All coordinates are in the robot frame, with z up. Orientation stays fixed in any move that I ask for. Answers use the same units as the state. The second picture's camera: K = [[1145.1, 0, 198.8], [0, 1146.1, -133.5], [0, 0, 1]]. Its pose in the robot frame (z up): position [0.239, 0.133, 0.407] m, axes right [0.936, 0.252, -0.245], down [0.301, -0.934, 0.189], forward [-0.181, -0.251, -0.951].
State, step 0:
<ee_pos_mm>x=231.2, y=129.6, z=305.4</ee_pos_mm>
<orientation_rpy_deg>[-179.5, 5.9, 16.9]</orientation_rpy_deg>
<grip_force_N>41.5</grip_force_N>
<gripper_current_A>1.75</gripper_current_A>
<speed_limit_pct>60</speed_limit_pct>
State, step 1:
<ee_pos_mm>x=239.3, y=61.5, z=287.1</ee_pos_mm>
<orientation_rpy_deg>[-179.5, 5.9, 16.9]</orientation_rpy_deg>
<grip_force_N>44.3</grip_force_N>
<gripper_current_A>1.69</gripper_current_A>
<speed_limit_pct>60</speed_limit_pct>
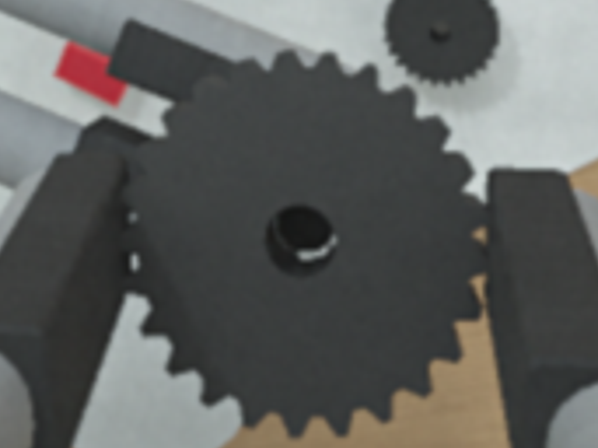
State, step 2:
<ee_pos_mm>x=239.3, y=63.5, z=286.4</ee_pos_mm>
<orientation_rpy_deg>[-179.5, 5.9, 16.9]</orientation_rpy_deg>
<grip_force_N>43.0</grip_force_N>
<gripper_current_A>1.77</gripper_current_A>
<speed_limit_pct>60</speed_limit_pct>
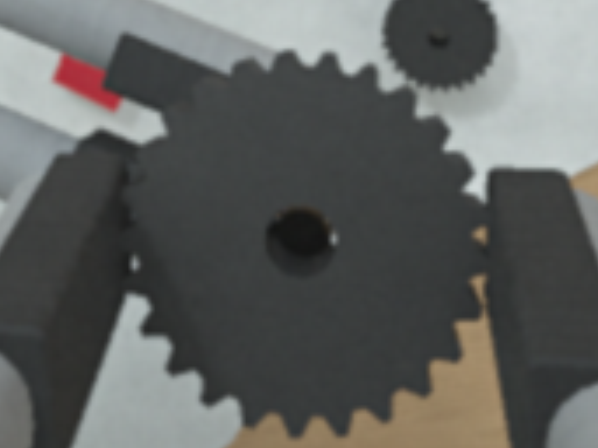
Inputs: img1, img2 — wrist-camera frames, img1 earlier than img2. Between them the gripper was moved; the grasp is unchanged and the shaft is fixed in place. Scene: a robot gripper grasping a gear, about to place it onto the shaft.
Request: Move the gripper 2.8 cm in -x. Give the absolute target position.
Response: x=211.3, y=63.5, z=286.4
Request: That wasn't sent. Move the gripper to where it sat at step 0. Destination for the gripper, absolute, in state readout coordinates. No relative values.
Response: x=231.2, y=129.6, z=305.4
